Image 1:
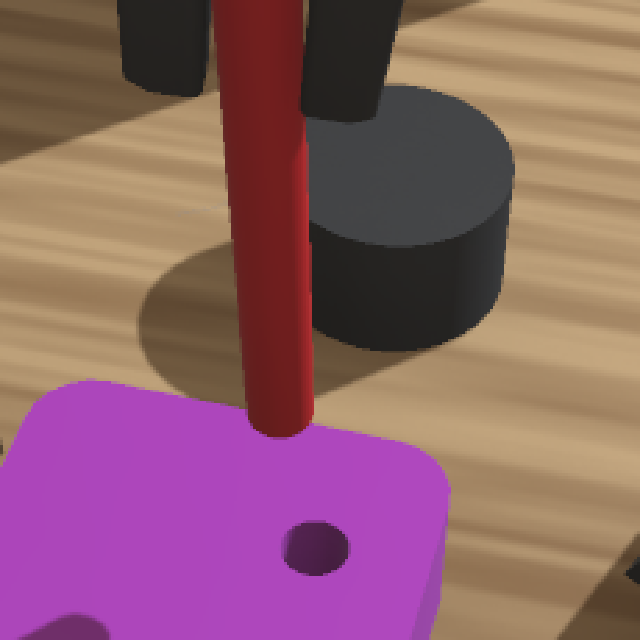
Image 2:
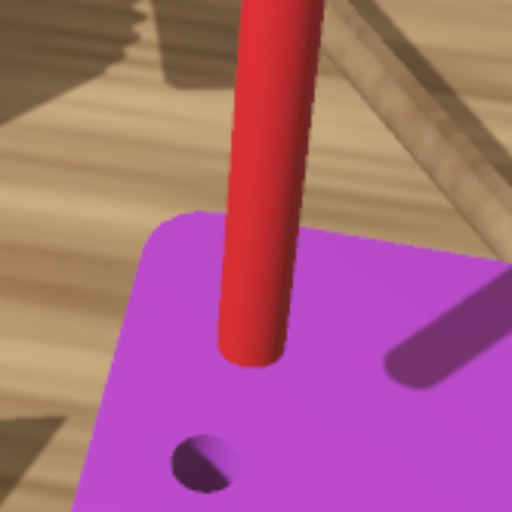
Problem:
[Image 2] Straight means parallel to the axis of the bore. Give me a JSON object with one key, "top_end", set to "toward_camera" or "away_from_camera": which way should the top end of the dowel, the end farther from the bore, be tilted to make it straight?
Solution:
{"top_end": "toward_camera"}
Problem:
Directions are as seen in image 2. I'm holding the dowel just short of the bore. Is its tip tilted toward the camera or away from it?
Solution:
Toward the camera.
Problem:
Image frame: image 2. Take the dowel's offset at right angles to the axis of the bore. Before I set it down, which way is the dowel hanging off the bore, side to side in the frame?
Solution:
Right
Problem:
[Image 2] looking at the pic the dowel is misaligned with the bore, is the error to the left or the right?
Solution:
to the right
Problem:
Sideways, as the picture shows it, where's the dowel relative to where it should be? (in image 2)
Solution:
Too far right
